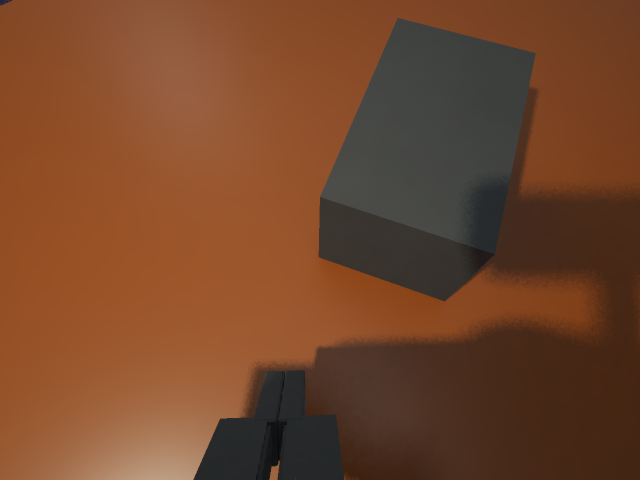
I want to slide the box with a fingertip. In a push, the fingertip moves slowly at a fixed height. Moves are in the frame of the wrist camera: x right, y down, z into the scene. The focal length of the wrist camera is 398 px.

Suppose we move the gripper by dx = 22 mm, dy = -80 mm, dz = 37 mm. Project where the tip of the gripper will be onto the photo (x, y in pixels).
(341, 179)

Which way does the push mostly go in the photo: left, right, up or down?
up

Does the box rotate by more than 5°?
Yes

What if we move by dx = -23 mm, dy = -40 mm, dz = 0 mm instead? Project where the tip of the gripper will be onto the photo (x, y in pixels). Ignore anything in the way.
(221, 275)
